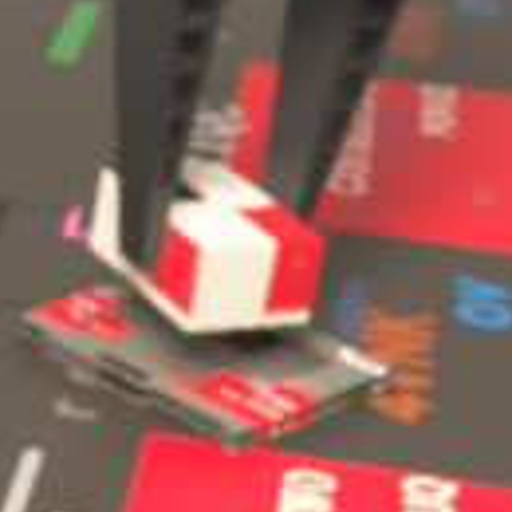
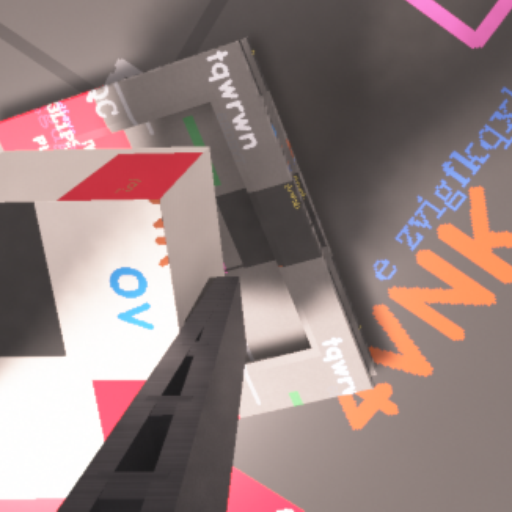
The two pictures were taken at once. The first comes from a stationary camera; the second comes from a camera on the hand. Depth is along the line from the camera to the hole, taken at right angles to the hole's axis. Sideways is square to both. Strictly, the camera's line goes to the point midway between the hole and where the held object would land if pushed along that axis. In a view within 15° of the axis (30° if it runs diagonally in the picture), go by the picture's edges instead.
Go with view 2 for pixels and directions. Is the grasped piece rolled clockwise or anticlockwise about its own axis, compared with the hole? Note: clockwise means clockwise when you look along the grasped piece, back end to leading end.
clockwise
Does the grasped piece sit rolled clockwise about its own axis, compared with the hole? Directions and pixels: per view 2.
yes
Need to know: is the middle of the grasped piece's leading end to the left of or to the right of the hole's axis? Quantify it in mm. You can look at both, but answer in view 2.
left, 3.6 mm
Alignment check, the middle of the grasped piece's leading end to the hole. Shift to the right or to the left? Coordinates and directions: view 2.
right
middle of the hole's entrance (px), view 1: (200, 338)
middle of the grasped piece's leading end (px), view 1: (195, 283)
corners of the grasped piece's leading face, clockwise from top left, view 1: (90, 246), (202, 239), (305, 322), (187, 331)
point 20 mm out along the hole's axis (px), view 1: (207, 278)
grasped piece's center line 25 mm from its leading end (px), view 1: (210, 206)
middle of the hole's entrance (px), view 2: (174, 258)
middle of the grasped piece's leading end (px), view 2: (129, 281)
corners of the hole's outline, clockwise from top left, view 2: (29, 160), (208, 102), (311, 350), (144, 390)
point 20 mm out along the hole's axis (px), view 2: (133, 303)
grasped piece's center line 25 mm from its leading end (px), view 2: (68, 358)
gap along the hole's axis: 17.2 mm
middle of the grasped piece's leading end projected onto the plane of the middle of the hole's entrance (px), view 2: (165, 244)
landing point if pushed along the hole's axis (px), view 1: (189, 334)
